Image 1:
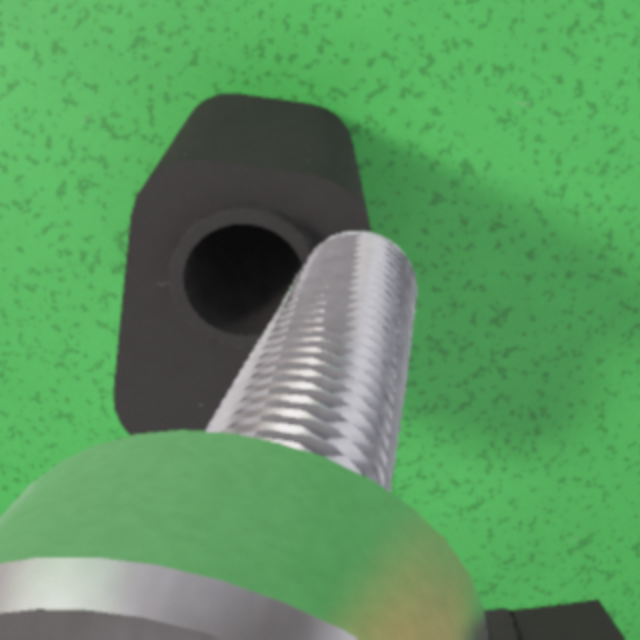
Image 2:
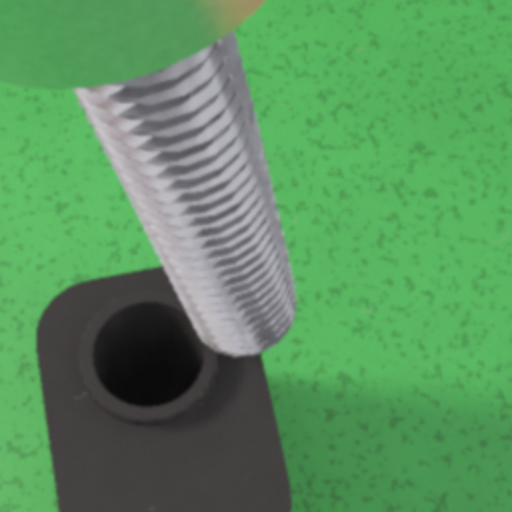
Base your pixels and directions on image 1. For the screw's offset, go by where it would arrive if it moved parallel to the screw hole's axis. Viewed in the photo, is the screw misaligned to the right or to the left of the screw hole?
Right
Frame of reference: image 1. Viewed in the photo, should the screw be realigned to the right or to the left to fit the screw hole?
Left
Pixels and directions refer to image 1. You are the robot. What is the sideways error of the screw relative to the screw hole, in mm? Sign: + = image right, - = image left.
+19.5 mm
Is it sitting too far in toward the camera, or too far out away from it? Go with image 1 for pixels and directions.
Too far in toward the camera
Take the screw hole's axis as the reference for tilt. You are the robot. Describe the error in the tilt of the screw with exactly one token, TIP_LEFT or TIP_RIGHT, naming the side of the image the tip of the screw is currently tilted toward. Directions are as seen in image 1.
TIP_RIGHT
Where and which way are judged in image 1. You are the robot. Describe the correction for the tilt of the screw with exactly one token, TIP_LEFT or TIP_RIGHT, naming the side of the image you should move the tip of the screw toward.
TIP_LEFT
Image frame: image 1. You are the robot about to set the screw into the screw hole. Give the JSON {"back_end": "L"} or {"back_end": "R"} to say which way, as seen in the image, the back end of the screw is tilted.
{"back_end": "L"}
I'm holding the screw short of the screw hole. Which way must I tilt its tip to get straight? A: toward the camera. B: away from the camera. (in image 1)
A
